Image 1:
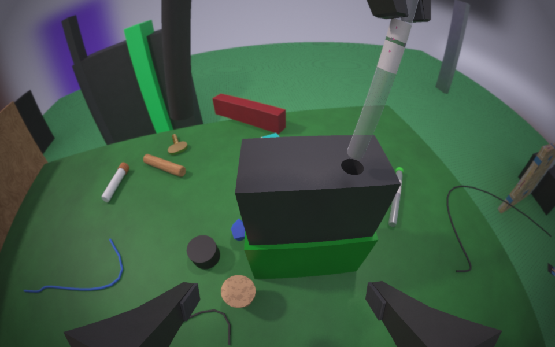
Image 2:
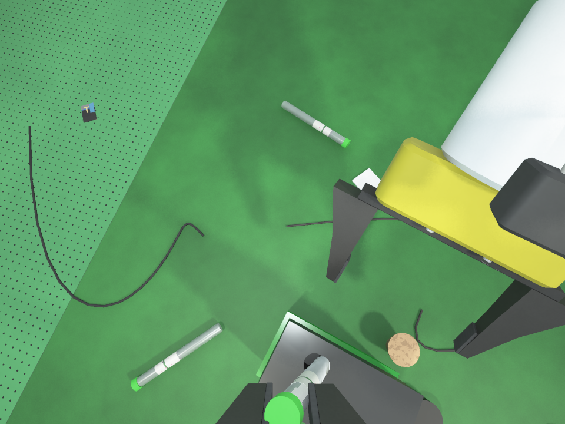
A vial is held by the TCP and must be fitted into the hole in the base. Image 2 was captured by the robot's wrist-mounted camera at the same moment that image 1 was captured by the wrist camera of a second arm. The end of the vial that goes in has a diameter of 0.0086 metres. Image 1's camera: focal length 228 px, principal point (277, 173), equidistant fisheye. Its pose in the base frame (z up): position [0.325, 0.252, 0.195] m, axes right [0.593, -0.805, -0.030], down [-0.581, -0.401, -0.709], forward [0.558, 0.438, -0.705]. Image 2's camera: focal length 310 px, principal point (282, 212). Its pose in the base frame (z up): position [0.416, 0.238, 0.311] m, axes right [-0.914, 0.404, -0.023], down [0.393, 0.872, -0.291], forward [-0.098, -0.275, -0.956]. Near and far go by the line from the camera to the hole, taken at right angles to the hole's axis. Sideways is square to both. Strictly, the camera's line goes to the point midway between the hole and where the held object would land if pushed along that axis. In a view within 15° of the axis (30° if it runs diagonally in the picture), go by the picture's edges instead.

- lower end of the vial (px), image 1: (354, 155)
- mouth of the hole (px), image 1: (352, 166)
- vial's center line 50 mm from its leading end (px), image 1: (391, 56)
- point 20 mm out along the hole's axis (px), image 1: (360, 136)
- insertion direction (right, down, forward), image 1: [0.03, 0.71, 0.70]
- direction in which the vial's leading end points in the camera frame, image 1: [-0.17, 0.77, 0.62]
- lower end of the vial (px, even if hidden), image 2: (322, 364)
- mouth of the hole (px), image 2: (314, 365)
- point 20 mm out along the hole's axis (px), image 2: (317, 372)
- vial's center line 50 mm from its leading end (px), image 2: (306, 385)
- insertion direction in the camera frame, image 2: [0.02, 0.29, 0.96]
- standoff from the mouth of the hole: 10.9 mm
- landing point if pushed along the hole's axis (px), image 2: (320, 361)
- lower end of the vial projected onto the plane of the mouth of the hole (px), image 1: (350, 171)
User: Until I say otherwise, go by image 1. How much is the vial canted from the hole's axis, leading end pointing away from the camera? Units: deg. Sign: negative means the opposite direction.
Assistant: -10
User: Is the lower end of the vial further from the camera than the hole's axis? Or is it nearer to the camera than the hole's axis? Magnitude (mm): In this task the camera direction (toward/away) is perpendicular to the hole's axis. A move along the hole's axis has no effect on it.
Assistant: nearer, 3.9 mm
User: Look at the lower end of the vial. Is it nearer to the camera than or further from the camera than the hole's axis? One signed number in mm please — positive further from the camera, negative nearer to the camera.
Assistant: -3.9
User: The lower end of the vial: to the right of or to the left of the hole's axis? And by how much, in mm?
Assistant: left, 0.5 mm
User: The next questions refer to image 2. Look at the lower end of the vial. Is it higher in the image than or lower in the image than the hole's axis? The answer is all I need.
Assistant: higher
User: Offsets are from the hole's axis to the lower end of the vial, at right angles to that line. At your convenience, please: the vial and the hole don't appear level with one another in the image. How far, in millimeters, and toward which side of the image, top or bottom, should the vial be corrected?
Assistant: Toward the bottom, 1.9 mm
